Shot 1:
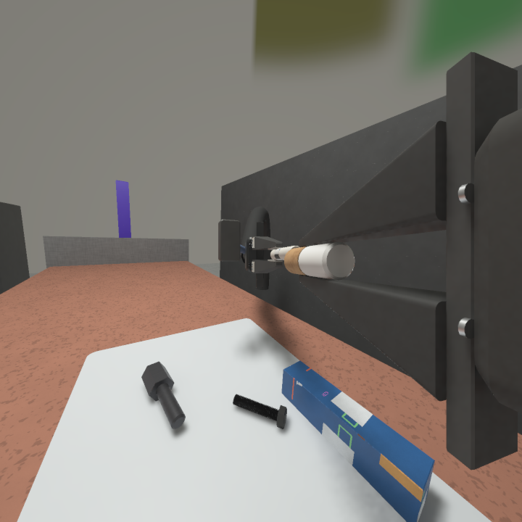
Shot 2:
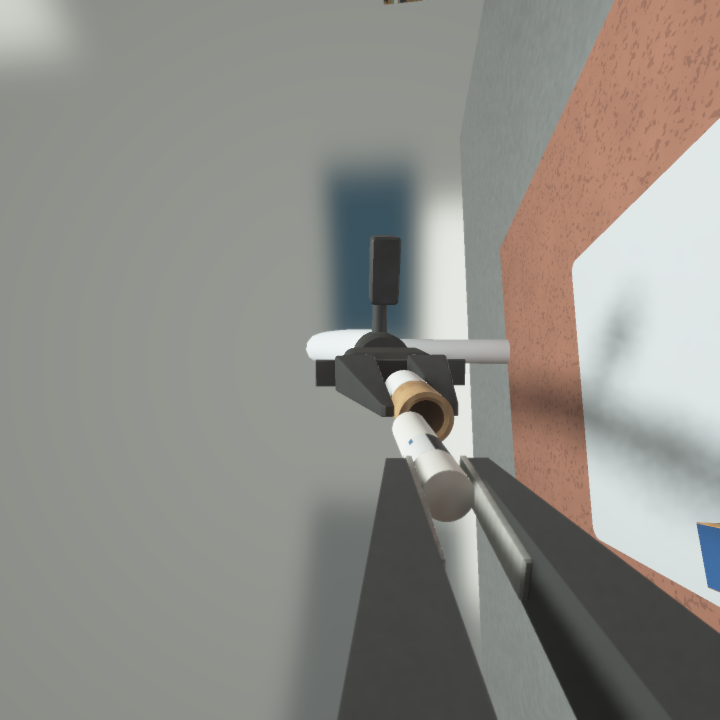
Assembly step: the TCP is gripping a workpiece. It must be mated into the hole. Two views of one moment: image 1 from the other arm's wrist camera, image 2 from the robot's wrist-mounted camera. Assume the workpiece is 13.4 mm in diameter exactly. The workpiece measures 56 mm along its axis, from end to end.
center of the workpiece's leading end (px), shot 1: [296, 252]
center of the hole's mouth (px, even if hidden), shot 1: [295, 261]
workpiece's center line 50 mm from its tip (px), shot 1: [277, 254]
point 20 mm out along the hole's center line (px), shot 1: [287, 261]
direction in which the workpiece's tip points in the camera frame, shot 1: [0.26, 0.00, -0.97]
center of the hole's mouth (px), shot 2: [426, 419]
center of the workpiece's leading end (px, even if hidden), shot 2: [409, 427]
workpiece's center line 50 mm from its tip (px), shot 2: [441, 484]
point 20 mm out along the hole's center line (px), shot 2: [438, 435]
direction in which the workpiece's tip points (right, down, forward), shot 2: [-0.04, -0.12, 0.99]
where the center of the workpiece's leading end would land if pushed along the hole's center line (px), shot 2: [407, 424]
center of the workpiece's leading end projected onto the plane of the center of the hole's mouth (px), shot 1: [298, 252]

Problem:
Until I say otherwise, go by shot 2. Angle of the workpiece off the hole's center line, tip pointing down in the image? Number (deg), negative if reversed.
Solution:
0

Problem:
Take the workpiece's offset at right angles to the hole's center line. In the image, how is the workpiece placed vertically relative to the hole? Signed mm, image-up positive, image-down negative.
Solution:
-2.1 mm

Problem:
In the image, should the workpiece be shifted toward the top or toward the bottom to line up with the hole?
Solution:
Toward the top

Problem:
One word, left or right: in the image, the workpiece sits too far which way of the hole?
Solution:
left

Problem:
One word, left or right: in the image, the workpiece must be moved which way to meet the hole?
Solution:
right
